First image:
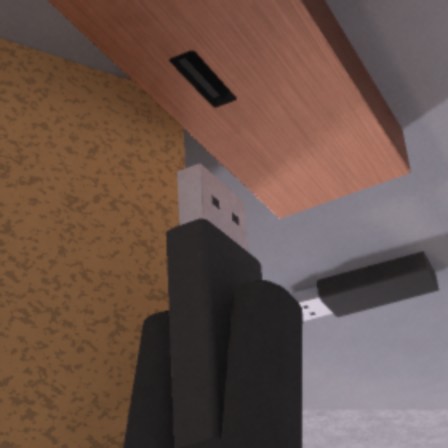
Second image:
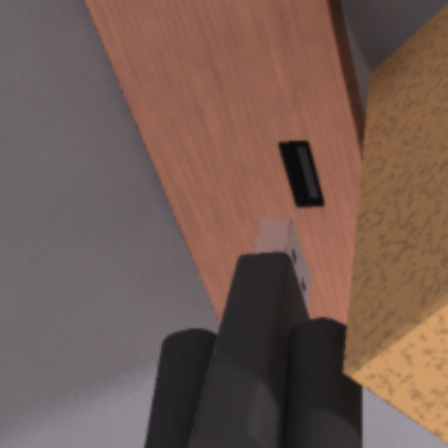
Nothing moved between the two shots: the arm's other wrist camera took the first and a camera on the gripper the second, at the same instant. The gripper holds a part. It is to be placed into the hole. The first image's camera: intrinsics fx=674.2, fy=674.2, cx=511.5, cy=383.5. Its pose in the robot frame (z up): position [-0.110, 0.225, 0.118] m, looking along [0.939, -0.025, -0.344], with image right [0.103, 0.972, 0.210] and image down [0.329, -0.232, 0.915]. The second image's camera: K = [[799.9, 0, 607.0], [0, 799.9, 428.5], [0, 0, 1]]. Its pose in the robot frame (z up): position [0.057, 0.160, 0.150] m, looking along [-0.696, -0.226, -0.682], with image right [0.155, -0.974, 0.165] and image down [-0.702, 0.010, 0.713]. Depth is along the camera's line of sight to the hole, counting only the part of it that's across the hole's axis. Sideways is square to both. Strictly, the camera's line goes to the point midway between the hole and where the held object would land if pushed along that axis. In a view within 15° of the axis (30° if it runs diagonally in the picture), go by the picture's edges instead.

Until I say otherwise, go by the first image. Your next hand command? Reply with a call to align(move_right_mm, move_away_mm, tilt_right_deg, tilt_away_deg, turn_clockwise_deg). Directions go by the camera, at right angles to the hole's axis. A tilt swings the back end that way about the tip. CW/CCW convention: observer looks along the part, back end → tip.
align(0.0, 0.0, 0, 0, 0)
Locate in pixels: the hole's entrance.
[204, 80]
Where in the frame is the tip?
[211, 187]
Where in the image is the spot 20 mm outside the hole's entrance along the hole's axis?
[210, 168]
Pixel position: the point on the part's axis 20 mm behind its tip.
[219, 289]
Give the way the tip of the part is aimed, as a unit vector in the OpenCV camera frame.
[-0.21, -0.92, 0.34]
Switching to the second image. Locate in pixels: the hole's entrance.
[302, 175]
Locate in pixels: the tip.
[287, 251]
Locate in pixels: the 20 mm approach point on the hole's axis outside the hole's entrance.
[290, 237]
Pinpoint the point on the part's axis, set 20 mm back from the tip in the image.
[272, 332]
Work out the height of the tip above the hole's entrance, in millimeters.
23.9
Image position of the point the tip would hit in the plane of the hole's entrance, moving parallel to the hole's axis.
[302, 175]
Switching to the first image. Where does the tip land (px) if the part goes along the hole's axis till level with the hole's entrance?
[204, 80]
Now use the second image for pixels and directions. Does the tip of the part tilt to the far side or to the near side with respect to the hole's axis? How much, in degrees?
0°
